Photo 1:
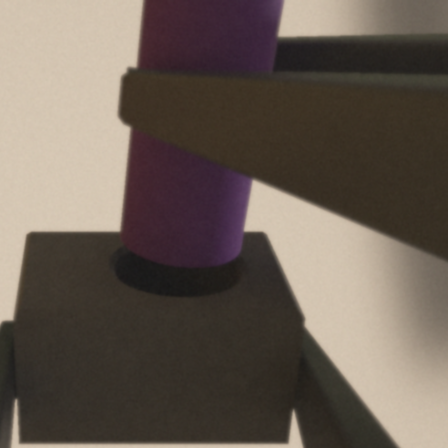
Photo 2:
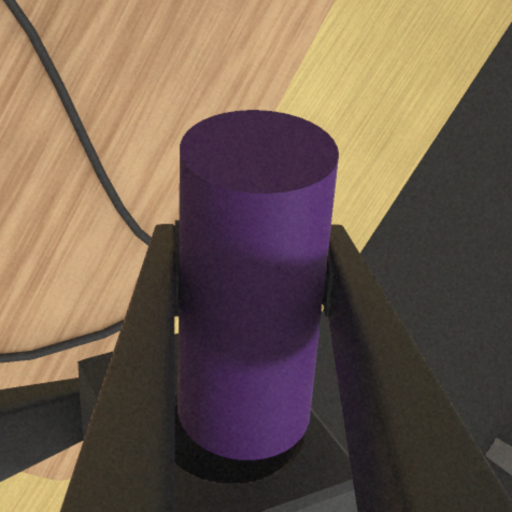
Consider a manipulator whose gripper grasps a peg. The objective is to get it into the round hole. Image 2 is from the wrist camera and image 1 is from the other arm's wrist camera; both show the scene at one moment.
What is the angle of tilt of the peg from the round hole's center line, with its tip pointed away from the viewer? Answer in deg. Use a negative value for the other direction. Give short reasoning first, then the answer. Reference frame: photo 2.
If it were straight, the peg would be seen about 48° from end-on
It's seen about 44° from end-on
Its back end leans 48 - 44 = 4° toward the viewer, so its tip points away from the viewer
=> 4

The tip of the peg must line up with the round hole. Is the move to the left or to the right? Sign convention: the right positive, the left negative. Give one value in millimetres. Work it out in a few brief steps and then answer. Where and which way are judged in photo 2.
Tip at [243, 408], round hole at [229, 428]
Gap along the axis ≈ 4.3 mm
Pushed straight in, it lands at [243, 426]
Its miss has a component of 13.6 px to the right
Scale that way ≈ 5.57 px/mm
Offset = 13.6 / 5.57 = 2.4 mm
=> -2.4

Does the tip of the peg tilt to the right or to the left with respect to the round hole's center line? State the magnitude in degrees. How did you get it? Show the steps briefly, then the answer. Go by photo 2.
Tip at [243, 408]
50 mm back along its center line: [257, 172]
If it were straight, that would be at [252, 160]
The difference has a component of 5.3 px to the right
At about 6.62 px/mm, that's 5.3 / 6.62 = 0.8 mm
Its back end leans asin(0.8 / 50) = 1° that way, so its tip points to the left
=> left, 1°

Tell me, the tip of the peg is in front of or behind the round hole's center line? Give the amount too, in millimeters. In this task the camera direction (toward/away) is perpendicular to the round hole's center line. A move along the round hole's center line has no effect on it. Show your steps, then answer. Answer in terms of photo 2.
Photo 2: tip at [243, 408], round hole at [229, 428]
Photo 1: tip at [180, 239], round hole at [177, 264]
Let g be the gap along the axis, d the offset away from photo 2's camera, and s the offset to the right in photo 2
s ≈ 2.4 mm
In photo 2 it looks 3.5 mm out along the axis: 0.73 g + 0.68 d - 0.01 s = 3.5
In photo 1 it looks 0.3 mm across the axis (right is positive): -0.93 d + 0.36 s = 0.3
Solving: g = 4.3 mm, d = 0.6 mm
=> behind, 0.6 mm
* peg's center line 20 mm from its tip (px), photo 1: [193, 140]
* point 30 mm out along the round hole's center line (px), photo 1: [185, 112]
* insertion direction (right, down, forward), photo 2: [0.00, 0.87, 0.50]
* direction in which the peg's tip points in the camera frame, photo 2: [-0.01, 0.83, 0.56]
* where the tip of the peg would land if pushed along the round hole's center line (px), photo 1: [179, 258]

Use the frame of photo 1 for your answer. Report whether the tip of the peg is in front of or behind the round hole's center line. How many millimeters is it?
behind, 2.5 mm

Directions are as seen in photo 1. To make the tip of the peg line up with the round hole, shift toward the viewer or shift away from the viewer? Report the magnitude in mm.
toward, 2.5 mm
